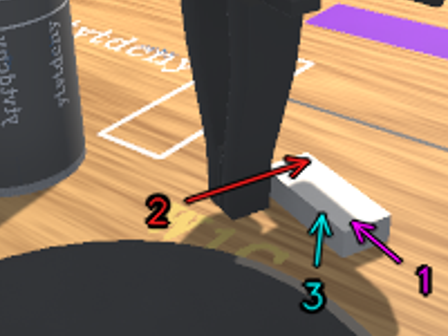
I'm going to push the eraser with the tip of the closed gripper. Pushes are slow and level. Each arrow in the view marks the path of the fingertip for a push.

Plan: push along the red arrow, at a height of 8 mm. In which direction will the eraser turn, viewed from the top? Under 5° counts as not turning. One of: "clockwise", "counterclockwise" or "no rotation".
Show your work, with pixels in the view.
The push goes from (187, 201) to (306, 161).
In the view, it goes mostly right.
The center of mass is at (323, 201).
The push's line passes above the center of mass.
Pushing right, above the center of mass, turns it clockwise.
Answer: clockwise
